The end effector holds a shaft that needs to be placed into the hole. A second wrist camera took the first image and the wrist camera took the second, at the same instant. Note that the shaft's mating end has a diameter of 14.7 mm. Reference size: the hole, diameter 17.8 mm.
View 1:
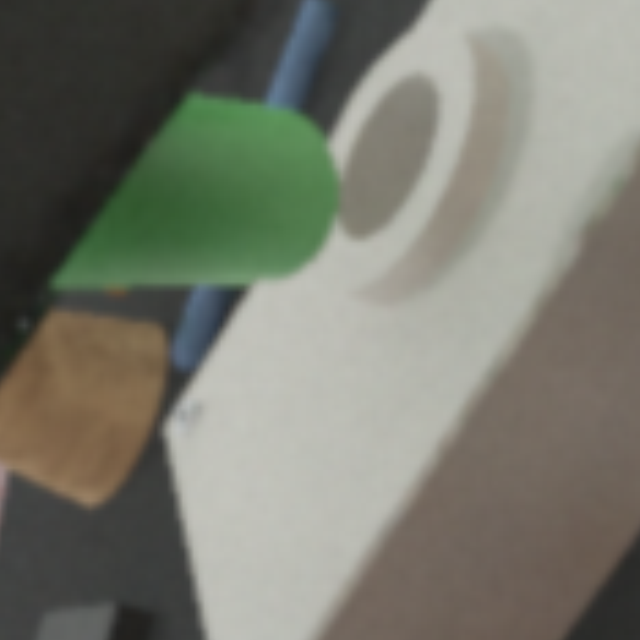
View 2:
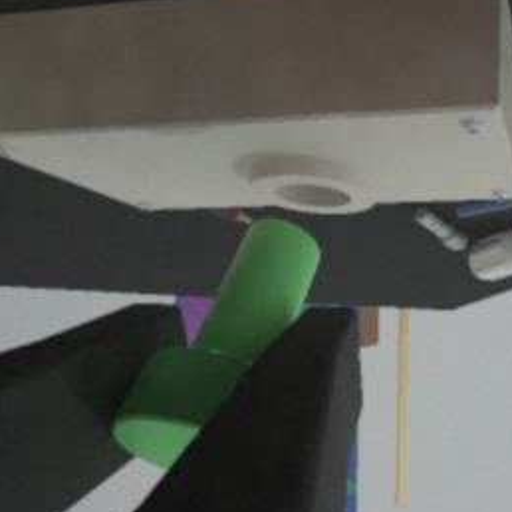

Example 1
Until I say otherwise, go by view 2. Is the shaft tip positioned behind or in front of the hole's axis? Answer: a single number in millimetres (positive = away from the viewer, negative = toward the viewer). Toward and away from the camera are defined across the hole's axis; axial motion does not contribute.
-16

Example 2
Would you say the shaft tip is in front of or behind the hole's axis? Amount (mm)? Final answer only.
in front, 16 mm
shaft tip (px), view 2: (284,246)
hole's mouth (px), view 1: (387,155)
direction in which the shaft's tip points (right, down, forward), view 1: [0.40, 0.07, 0.91]
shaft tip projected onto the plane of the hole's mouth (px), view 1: (419,256)
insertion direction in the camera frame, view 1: [0.75, 0.38, 0.54]
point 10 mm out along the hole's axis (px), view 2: (313,238)
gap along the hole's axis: 15 mm
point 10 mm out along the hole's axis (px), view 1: (298,116)
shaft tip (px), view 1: (267,194)
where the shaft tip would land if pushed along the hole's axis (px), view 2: (285,171)

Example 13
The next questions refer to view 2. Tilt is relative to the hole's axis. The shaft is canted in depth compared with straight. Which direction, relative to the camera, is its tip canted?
Away from the camera

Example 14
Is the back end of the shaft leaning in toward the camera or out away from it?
toward

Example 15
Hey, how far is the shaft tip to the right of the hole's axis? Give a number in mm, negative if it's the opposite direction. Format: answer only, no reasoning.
-6

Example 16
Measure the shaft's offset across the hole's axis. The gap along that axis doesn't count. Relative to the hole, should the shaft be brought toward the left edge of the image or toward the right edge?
It should be brought toward the right edge.
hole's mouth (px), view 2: (313,196)
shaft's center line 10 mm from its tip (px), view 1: (186,189)
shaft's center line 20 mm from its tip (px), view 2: (251,321)

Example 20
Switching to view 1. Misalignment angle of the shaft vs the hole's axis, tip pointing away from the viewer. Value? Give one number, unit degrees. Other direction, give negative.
33

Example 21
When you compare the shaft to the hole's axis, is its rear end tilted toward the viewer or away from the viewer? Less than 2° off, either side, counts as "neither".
toward
